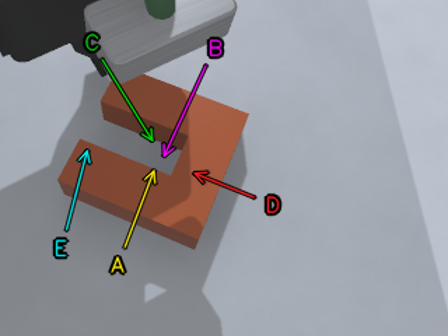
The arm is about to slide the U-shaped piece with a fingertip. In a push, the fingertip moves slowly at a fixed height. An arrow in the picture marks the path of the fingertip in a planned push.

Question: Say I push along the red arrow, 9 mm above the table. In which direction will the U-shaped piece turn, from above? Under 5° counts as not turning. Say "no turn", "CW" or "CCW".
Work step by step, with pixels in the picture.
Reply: The push goes from [254, 197] to [194, 173].
In the picture, it goes mostly left.
The center of mass is at [162, 156].
The push's line passes through the center of mass.
Pushing left, through the center of mass, slides it with almost no turn.
Answer: no turn
